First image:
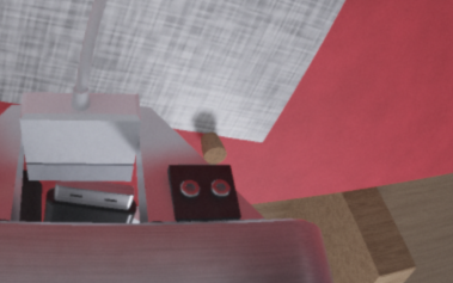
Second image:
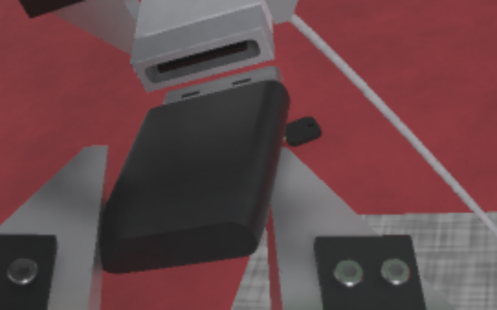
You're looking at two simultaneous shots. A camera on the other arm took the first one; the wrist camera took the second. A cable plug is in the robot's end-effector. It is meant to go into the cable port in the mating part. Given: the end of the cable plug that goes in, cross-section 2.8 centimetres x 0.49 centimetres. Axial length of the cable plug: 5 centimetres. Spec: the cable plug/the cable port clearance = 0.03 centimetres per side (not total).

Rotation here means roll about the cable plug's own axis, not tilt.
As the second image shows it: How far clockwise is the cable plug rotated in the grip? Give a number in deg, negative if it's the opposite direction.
-25
